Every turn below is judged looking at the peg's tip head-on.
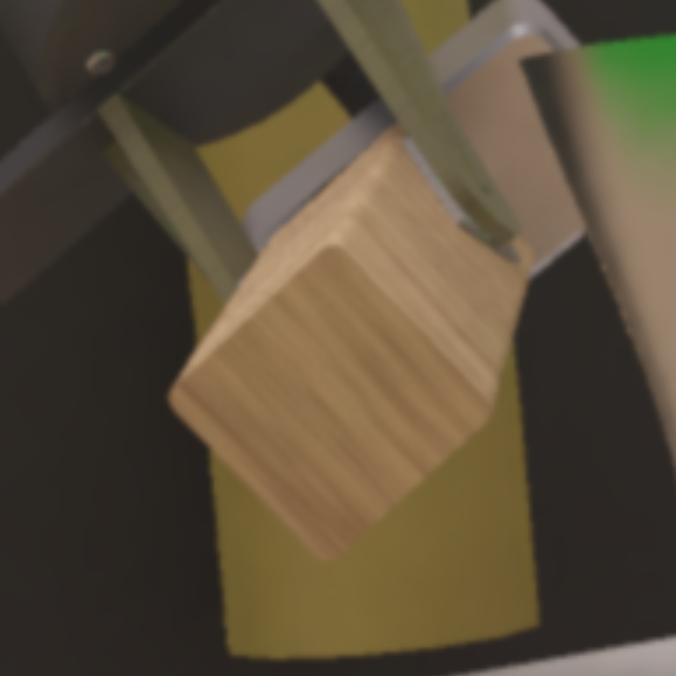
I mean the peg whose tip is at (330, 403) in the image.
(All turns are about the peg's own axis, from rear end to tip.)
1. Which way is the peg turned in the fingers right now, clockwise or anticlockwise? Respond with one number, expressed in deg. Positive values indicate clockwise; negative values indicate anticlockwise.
-2

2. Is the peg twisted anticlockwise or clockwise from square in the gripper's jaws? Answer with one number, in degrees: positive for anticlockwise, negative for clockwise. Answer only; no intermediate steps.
+2

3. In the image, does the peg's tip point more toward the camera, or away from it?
toward
